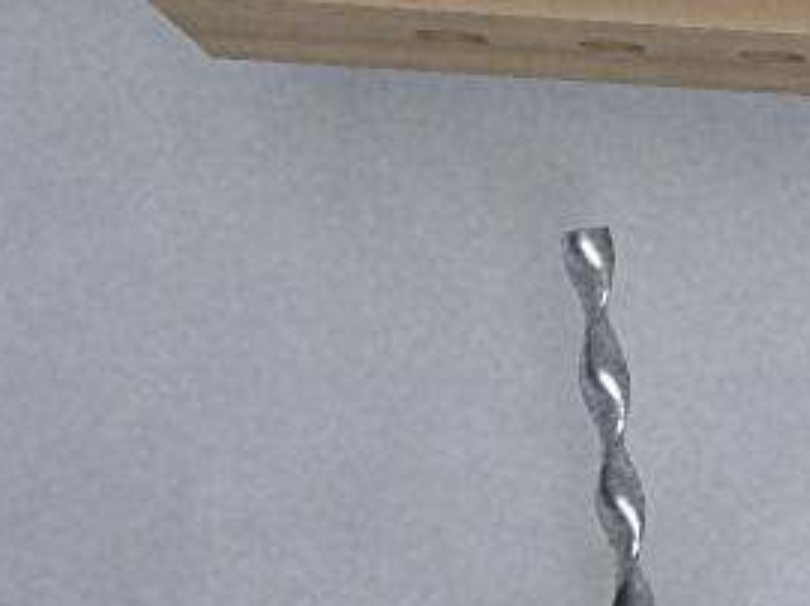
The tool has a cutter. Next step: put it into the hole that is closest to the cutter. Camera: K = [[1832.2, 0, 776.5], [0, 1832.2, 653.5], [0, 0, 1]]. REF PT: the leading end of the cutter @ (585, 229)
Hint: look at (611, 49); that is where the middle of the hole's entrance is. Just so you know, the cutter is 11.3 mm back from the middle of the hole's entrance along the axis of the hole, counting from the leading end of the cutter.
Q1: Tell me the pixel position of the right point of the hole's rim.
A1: (645, 51)
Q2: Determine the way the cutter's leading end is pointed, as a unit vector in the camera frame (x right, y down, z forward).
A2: [-0.10, -0.94, -0.32]
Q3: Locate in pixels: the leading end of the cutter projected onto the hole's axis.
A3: (604, 228)
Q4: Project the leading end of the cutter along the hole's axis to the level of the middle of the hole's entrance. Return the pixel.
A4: (591, 51)
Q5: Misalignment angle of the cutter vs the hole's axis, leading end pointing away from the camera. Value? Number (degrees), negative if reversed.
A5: -12
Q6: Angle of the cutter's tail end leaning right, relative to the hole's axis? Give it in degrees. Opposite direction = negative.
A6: 10
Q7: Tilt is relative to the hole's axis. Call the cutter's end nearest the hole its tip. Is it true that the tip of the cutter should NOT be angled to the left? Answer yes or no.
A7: yes
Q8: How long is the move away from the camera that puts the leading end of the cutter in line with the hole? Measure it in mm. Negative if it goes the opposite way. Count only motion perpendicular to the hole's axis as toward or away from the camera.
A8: -1.2
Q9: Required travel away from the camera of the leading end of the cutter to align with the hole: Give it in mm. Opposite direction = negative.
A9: -1.2
